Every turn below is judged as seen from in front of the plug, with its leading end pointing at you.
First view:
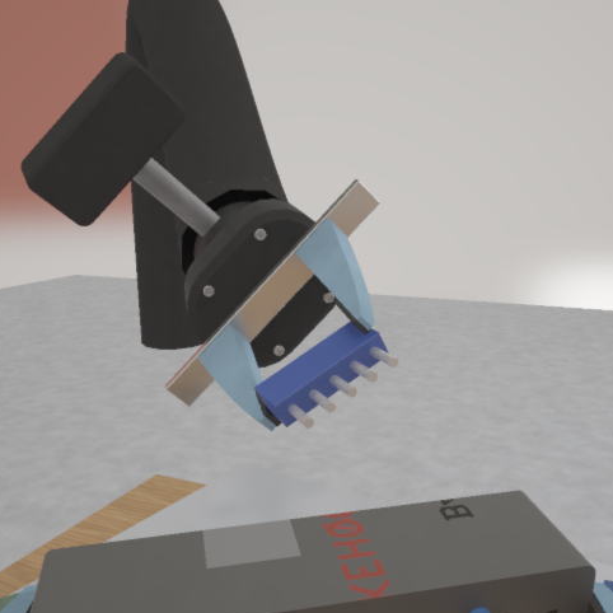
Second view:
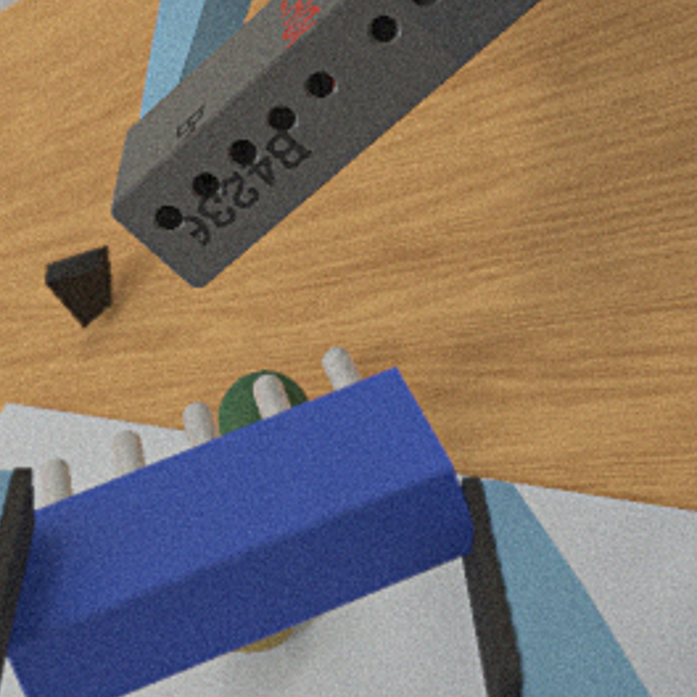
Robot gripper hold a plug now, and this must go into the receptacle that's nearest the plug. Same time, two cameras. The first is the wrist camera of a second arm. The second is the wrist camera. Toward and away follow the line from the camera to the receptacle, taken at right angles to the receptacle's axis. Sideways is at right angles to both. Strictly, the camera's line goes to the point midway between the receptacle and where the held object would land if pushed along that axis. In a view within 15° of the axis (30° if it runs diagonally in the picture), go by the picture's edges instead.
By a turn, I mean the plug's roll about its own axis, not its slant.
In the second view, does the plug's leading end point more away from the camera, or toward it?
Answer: away
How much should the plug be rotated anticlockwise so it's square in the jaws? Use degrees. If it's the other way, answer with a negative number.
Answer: 19
